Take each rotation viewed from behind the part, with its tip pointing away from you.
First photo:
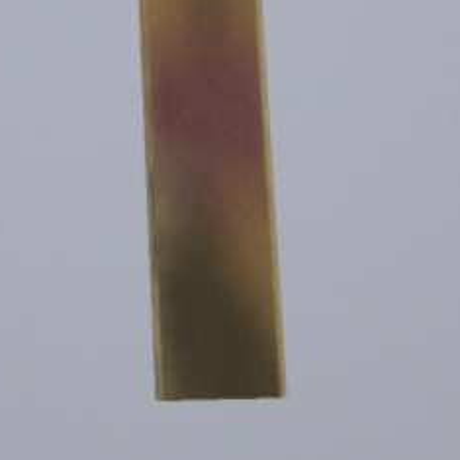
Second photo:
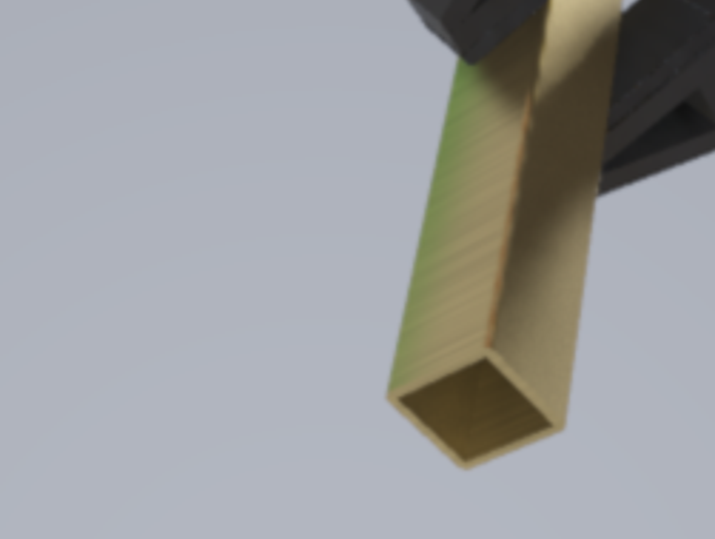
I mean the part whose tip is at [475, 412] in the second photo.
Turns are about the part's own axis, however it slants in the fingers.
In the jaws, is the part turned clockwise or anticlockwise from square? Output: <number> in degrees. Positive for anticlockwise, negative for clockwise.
-4
